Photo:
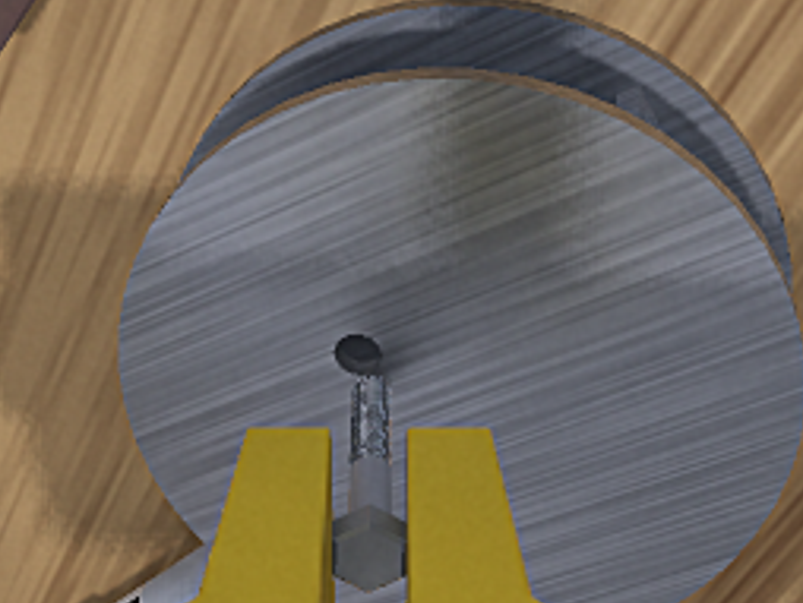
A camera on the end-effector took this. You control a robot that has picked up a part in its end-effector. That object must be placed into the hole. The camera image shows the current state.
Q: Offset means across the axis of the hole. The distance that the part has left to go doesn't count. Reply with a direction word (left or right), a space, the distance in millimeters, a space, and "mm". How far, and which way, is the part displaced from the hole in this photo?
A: right 3 mm

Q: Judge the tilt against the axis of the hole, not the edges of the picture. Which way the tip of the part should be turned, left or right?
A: It should be turned to the right.

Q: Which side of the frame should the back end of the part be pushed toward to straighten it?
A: Left

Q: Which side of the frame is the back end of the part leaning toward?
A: Right

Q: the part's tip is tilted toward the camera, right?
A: no

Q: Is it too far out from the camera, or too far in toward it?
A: Too far out from the camera, 3 mm.
